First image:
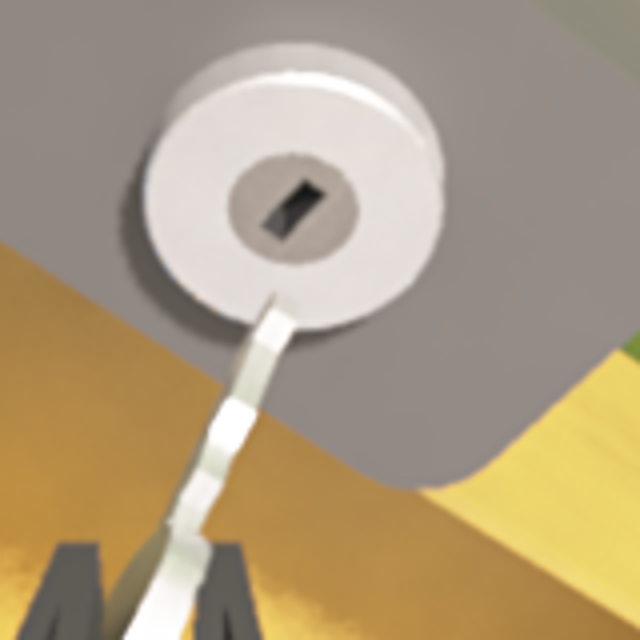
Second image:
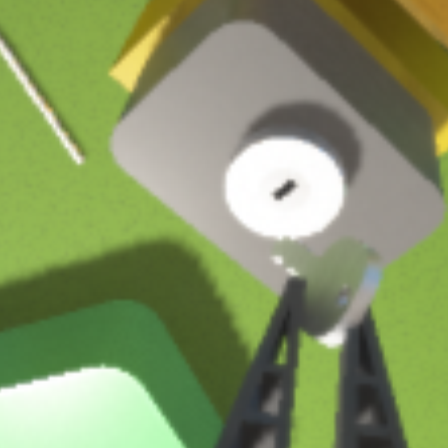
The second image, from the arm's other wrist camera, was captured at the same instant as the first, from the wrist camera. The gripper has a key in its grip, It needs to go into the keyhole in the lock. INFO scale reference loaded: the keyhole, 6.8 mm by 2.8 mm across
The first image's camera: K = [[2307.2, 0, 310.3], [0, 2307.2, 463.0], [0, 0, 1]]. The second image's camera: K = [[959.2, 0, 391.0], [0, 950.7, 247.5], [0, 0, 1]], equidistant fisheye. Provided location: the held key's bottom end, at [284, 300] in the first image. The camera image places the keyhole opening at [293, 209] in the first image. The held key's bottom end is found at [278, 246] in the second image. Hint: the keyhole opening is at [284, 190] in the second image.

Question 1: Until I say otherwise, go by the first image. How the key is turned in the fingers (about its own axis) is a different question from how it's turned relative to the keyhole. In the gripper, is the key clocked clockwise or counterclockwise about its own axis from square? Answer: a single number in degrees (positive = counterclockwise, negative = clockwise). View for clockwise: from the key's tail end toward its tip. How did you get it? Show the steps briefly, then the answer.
Across its tip, its midline runs from [272, 294] to [295, 307]
Square in the fingers, that would run from [271, 296] to [296, 304]
So it's rolled about 23° clockwise
Answer: -23
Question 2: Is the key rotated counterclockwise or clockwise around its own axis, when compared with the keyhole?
Counterclockwise
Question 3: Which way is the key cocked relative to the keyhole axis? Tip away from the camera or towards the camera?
Towards
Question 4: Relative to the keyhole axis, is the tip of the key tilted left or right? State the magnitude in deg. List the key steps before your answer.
Tip at [284, 300]
30 mm back along its center line: [146, 599]
If it were straight, that would be at [271, 527]
The difference has a component of 124.8 px left
At about 12.91 px/mm, that's 124.8 / 12.91 = 9.7 mm
Its tail end leans asin(9.7 / 30) = 19° that way, so its tip points right
Answer: 19° right
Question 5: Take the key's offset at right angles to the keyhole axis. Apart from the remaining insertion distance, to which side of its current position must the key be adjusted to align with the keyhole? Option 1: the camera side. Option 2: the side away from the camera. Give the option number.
2
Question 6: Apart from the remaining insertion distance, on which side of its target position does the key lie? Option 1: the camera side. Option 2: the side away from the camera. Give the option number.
1
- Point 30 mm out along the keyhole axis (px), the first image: [282, 406]
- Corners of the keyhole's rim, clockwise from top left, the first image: [304, 177], [328, 194], [282, 241], [258, 225]
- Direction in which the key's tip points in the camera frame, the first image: [0.36, -0.83, 0.43]
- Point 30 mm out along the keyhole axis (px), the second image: [275, 267]
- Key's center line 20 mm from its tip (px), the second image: [310, 270]
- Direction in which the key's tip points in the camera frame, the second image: [-0.42, -0.24, 0.87]
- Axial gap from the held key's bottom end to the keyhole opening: 18.7 mm
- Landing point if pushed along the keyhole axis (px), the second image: [284, 200]
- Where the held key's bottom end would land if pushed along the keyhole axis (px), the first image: [290, 184]
